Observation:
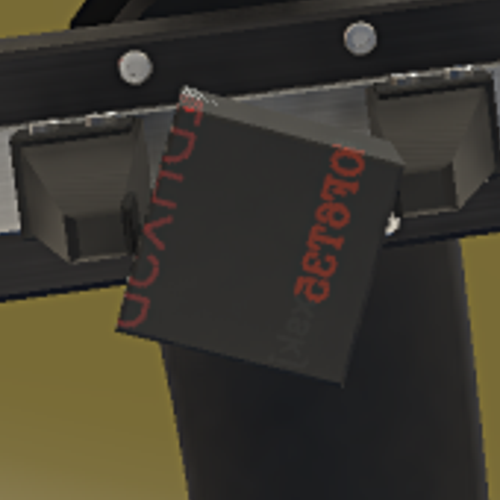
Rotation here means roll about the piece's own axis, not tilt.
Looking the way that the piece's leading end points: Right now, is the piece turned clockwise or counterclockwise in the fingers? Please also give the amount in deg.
Counterclockwise, 23°
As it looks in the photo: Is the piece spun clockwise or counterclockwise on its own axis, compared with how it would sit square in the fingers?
Clockwise
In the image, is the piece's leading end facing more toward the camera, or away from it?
Toward
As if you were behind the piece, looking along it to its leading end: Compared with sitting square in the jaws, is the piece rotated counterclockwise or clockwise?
Counterclockwise
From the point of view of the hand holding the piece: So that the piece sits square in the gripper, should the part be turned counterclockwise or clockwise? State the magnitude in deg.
Clockwise, 23°
